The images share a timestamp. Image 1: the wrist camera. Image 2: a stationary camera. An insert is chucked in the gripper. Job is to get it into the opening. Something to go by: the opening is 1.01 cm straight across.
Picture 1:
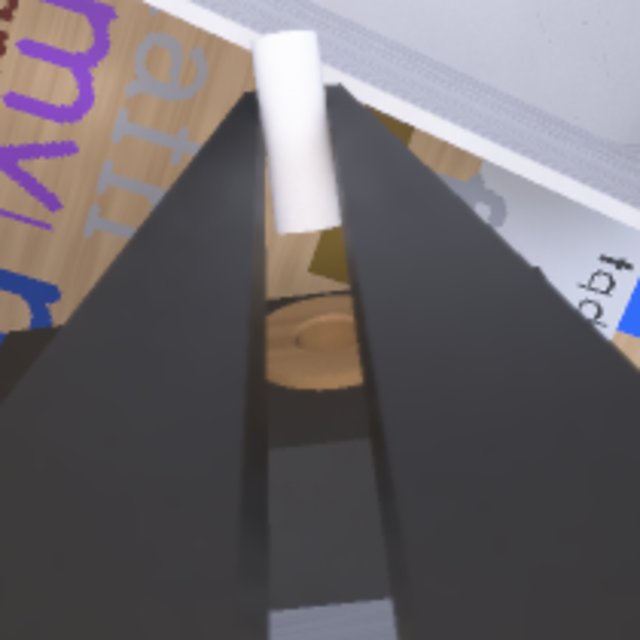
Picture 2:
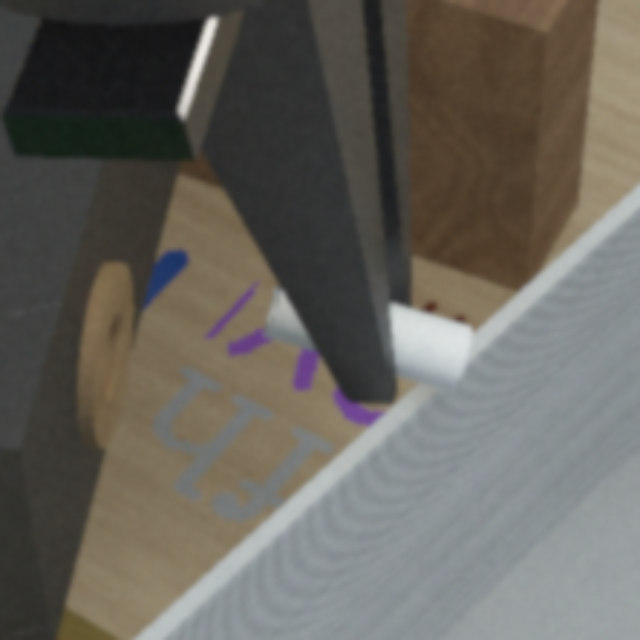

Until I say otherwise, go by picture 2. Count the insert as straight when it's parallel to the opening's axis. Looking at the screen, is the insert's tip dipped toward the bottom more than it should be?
No

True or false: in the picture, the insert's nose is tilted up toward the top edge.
True

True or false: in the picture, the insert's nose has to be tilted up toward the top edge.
False

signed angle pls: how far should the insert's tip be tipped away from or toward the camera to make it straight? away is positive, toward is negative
+13.1°

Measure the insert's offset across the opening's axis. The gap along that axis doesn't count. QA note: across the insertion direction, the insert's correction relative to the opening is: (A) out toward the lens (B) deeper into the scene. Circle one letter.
B

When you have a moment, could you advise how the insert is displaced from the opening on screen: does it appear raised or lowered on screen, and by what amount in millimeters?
Raised, 8.9 mm

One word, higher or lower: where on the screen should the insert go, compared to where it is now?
lower

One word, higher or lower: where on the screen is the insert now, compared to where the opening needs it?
higher
